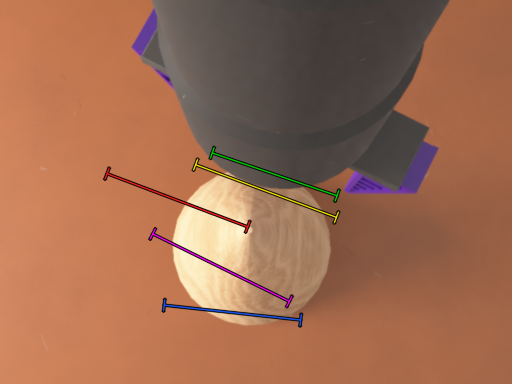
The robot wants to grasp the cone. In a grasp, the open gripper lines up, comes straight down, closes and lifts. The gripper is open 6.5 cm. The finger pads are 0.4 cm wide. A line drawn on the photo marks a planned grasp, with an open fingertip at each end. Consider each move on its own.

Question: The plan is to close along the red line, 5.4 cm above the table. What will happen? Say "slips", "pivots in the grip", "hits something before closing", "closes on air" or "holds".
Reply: hits something before closing

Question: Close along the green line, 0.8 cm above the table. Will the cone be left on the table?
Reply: Yes
